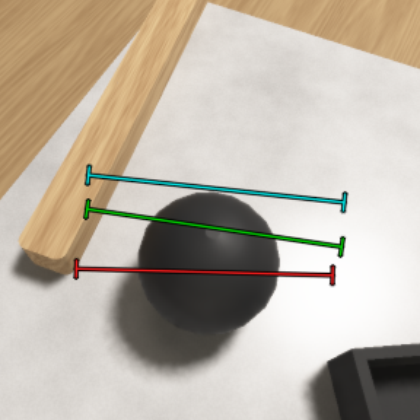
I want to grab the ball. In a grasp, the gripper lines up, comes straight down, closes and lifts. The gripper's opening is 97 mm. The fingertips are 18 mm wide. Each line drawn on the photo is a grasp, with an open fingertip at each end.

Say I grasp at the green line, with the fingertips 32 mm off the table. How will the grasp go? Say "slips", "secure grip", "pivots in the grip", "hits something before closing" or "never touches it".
secure grip
